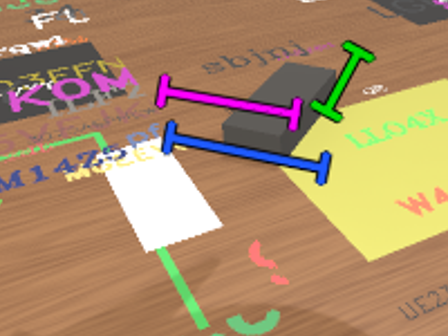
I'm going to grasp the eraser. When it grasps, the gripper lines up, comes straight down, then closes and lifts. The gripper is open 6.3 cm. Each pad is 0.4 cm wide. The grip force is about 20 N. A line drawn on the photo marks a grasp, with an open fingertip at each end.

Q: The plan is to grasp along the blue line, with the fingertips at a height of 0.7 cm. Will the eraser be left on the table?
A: Yes
